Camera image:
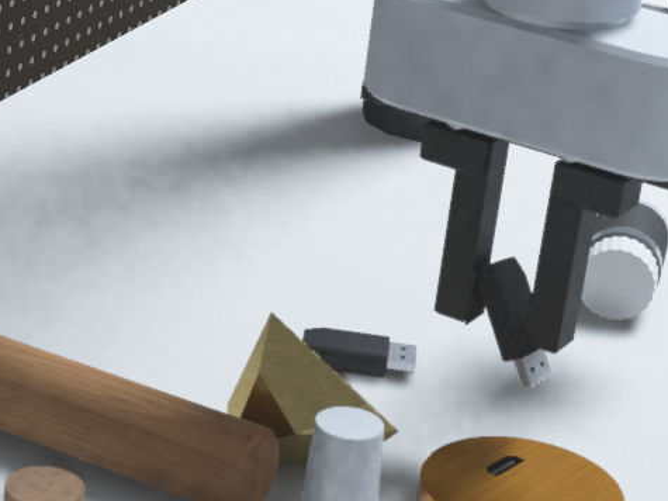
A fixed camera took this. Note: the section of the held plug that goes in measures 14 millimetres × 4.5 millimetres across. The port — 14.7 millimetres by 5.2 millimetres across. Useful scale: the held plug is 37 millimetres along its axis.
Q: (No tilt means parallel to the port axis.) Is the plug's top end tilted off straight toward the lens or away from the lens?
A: Away from the lens, 17 degrees.
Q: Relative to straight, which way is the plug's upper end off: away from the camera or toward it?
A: Its upper end is off away from the camera.
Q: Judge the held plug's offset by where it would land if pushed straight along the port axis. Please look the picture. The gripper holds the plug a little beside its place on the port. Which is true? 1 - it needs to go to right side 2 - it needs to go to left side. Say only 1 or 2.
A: 2
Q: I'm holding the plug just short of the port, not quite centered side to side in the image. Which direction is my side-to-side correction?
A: Leftward.
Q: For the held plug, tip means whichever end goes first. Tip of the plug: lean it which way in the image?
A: Left
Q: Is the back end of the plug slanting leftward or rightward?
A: It slants leftward.
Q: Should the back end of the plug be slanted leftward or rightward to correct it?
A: It should be slanted rightward.
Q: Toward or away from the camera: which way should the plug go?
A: Toward the camera
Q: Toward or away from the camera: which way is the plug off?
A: Away from the camera
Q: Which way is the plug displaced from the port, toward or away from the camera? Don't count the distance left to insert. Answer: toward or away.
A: away
